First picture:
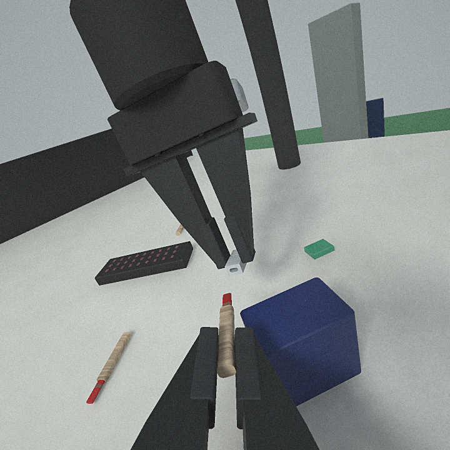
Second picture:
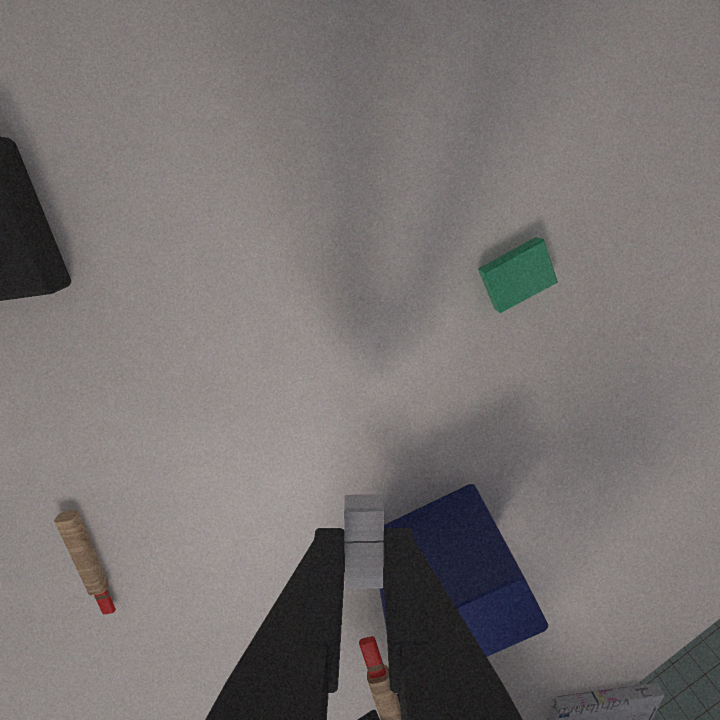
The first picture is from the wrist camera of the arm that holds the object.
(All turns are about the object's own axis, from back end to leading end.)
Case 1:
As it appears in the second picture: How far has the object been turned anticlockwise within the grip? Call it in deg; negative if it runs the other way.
-20

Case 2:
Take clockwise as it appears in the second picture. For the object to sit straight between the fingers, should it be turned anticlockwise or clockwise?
Anticlockwise

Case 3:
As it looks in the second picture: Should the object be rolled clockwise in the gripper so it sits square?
No

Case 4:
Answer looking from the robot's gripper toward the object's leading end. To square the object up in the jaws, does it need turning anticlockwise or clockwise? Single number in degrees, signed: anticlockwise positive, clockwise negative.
-20
